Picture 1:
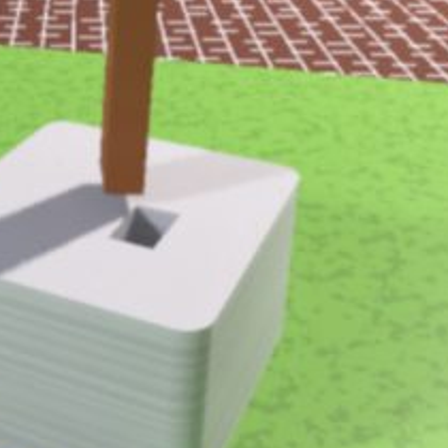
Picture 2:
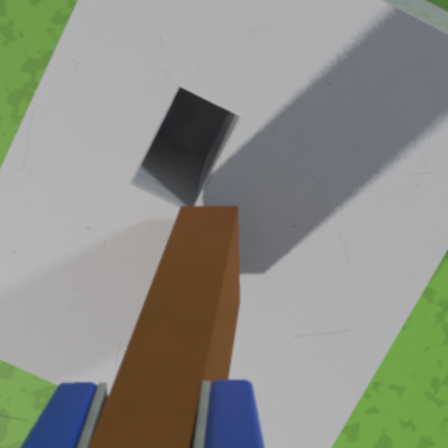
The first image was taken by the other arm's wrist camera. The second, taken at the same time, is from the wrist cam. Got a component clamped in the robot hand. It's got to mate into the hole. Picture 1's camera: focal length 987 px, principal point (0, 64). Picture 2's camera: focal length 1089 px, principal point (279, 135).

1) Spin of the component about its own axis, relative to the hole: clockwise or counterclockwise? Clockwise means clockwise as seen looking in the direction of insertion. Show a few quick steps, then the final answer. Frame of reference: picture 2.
Across its tip, its midline runs from (182, 254) to (239, 254)
Matched to the hole, that would run from (185, 242) to (236, 266)
So it's rolled about 28° counterclockwise
Answer: Counterclockwise
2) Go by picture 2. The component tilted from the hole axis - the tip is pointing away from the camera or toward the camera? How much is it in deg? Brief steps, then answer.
Tip at (210, 254)
50 mm back along its center line: (179, 378)
If it were straight, that would be at (185, 390)
The difference has a component of 10.0 px toward the camera
At about 6.73 px/mm, that's 10.0 / 6.73 = 1.5 mm
Its tail end leans asin(1.5 / 50) = 2° that way, so its tip points away from the camera
Answer: Away, 2°
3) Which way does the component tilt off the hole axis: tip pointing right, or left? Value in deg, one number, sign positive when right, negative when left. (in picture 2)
1
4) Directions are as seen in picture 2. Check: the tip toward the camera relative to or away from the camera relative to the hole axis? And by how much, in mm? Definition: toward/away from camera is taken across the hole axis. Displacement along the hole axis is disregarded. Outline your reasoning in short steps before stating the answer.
Picture 2: tip at (210, 254), hole at (185, 150)
Picture 1: tip at (120, 178), hole at (144, 225)
Let g be the gap along the axis, d the offset away from picture 2's camera, and s the offset to the right in picture 2
s ≈ 8.9 mm
In picture 2 it looks 16.3 mm out along the axis: 0.29 g + 0.95 d - 0.08 s = 16.3
In picture 1 it looks 11.9 mm out along the axis: 0.88 g + 0.47 d + 0.06 s = 11.9
Solving: g = 4.0 mm, d = 16.7 mm
Answer: Away, 16.7 mm
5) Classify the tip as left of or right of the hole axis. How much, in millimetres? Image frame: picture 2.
Right, 8.9 mm
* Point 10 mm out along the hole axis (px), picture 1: (146, 189)
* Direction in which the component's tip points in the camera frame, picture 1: [-0.02, 0.93, 0.36]
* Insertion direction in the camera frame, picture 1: [0.00, 0.94, 0.33]
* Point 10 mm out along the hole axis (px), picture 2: (180, 166)
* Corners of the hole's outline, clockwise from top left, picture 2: (179, 86), (240, 116), (191, 211), (132, 182)
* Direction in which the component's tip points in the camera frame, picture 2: [0.02, -0.23, 0.97]
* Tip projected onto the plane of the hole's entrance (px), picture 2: (212, 246)
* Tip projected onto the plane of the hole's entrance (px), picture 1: (120, 192)
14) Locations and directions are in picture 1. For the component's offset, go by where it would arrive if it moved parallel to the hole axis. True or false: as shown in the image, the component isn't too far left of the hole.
False
